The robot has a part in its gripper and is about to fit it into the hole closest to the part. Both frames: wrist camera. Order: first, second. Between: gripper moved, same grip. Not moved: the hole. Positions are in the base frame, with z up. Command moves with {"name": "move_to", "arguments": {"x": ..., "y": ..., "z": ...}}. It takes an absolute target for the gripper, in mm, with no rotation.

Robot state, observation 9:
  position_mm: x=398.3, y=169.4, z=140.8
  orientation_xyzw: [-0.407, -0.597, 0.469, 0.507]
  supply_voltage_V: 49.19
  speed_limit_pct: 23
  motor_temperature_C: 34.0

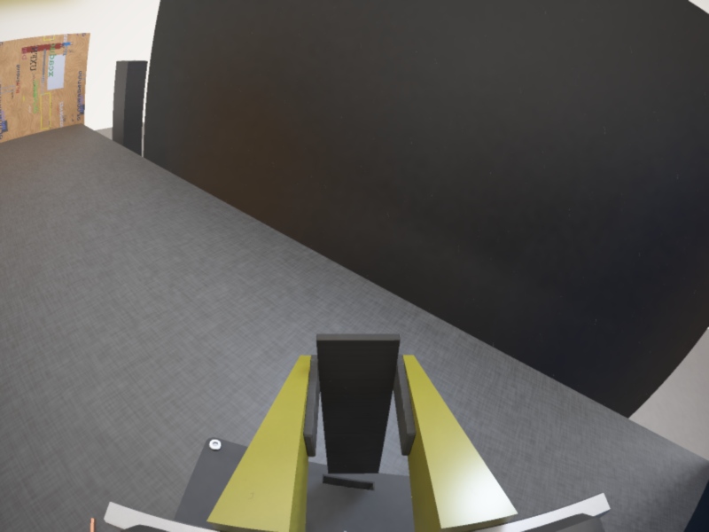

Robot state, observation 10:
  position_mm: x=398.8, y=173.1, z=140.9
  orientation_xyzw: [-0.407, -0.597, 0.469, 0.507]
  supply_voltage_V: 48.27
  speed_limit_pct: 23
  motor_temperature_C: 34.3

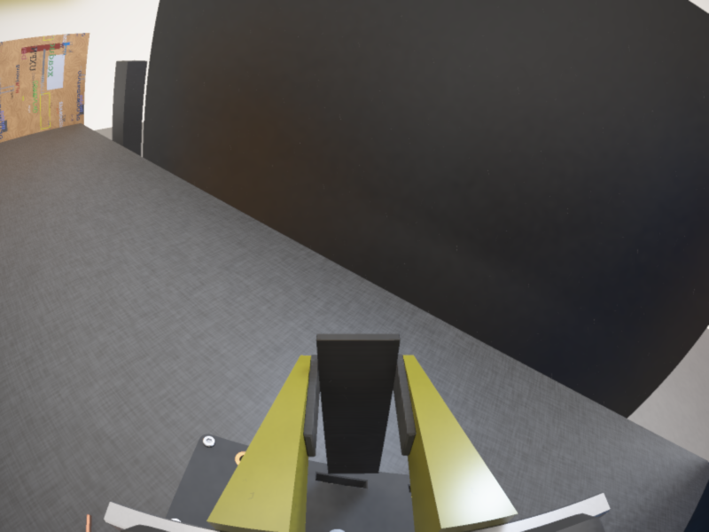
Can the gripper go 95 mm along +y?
{"name": "move_to", "arguments": {"x": 398.8, "y": 268.1, "z": 140.9}}
